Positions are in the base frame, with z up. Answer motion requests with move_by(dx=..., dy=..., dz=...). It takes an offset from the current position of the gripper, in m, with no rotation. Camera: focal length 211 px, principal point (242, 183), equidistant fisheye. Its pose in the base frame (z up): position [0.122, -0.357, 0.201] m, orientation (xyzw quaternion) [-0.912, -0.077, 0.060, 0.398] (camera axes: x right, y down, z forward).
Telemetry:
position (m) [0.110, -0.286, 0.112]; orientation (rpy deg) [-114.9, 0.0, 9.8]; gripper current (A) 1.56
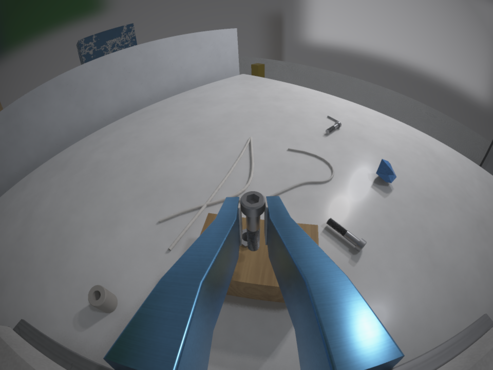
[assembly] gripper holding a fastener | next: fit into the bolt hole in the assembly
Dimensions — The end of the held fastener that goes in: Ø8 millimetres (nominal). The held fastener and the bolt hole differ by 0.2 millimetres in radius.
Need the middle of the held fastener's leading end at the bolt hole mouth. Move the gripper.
move_by(dx=-0.007, dy=0.014, dz=-0.011)
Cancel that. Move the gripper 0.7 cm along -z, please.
move_by(dx=0.000, dy=0.000, dz=-0.007)
